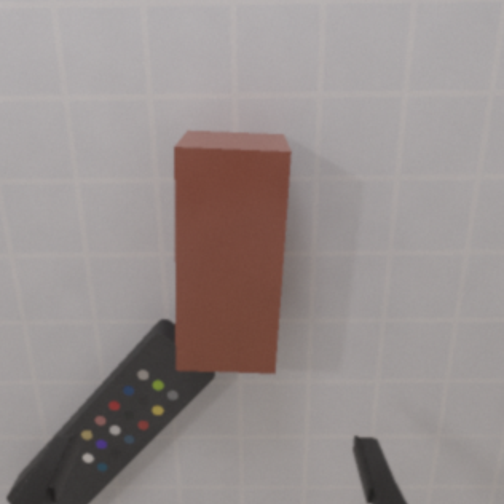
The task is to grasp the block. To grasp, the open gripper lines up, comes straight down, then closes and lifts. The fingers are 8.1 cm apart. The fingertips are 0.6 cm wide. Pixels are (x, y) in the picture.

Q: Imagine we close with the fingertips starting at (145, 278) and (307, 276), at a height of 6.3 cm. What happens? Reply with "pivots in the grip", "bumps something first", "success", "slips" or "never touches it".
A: never touches it
